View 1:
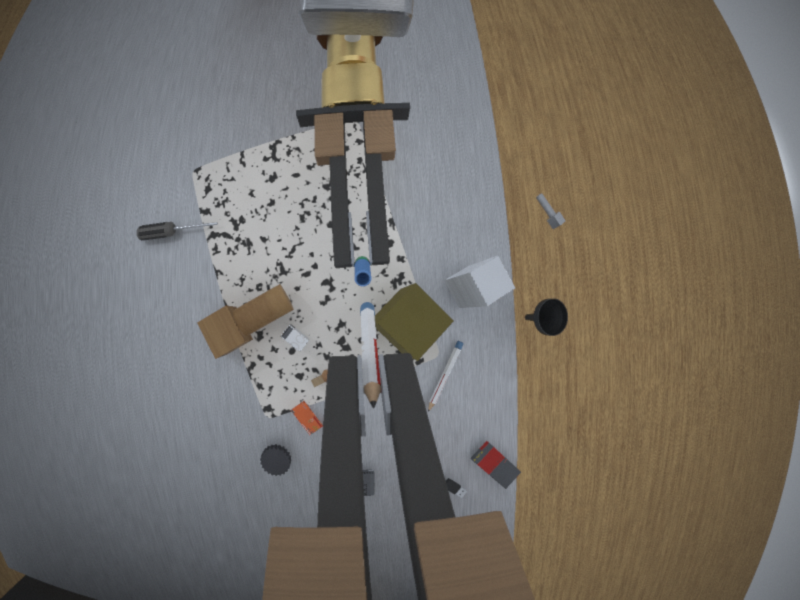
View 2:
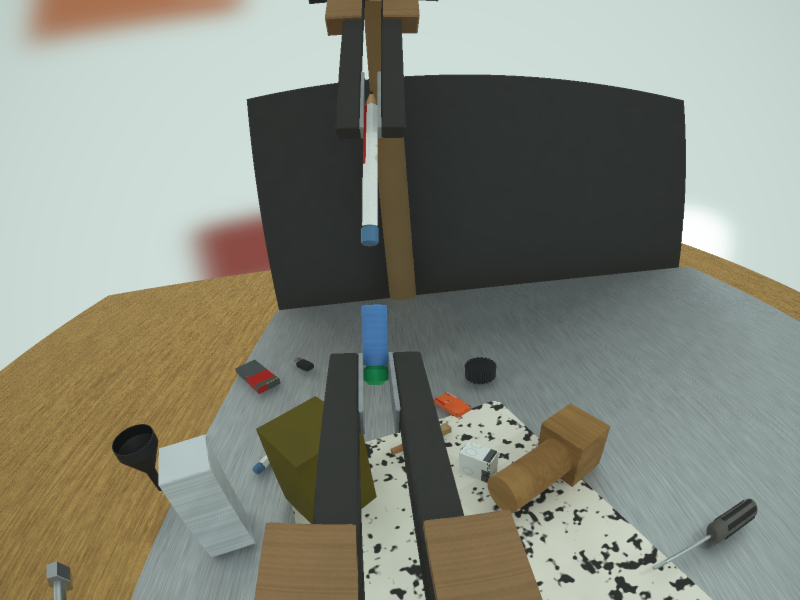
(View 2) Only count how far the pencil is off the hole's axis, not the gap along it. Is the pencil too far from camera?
Yes
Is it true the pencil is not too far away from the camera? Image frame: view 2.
No
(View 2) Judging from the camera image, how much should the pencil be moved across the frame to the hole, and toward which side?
1.6 mm toward the right
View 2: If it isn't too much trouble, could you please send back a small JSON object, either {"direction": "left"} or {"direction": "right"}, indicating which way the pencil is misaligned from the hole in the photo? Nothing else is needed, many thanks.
{"direction": "left"}
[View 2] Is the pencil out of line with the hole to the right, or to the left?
left
